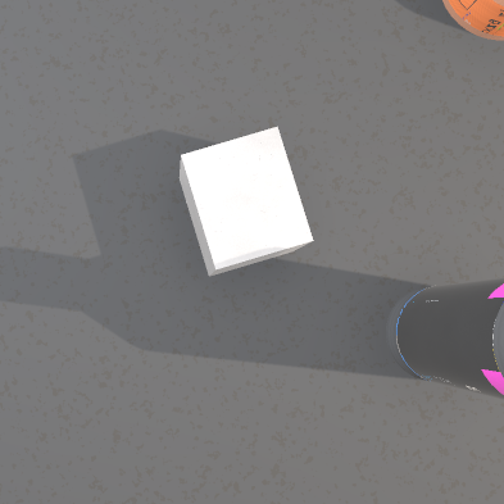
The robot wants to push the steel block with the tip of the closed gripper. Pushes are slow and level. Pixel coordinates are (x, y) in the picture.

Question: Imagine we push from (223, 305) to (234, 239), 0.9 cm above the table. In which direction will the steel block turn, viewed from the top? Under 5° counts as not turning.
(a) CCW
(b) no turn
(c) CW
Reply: b
